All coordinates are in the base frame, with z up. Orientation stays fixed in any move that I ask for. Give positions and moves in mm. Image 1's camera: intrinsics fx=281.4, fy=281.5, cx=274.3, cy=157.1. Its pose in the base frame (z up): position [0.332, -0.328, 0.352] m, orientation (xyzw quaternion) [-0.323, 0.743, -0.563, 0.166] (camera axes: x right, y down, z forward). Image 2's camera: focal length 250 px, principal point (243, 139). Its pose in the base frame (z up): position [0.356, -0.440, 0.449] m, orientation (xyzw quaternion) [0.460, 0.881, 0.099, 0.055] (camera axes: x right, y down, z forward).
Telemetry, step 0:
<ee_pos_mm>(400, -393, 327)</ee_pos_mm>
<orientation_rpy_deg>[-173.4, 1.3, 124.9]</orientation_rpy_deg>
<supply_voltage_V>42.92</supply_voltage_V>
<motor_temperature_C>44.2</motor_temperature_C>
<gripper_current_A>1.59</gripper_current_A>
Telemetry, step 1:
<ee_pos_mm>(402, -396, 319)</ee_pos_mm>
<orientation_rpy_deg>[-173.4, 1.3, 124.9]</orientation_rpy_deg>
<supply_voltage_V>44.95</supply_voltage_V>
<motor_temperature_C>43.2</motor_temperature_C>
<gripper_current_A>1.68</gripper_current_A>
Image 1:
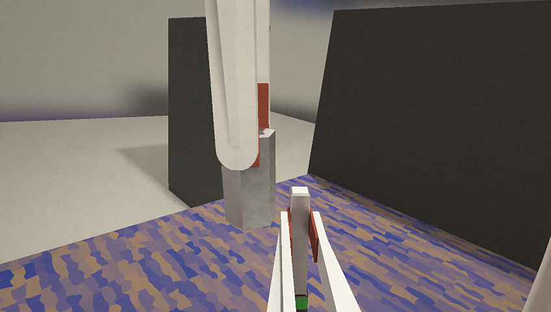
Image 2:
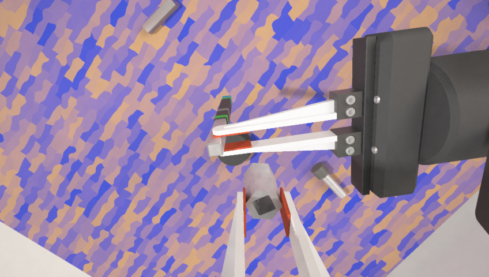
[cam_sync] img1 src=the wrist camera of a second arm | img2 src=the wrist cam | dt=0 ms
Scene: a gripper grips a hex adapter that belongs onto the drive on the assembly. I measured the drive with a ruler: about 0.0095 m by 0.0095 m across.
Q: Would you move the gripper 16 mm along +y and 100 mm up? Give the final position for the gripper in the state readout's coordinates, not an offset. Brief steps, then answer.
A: Now at (402, -396, 319)
Move by (0, 16, 100)
x: 402 + 0 = 402
y: -396 + 16 = -380
z: 319 + 100 = 419
=> (402, -380, 419)
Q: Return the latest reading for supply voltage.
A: 44.95 V
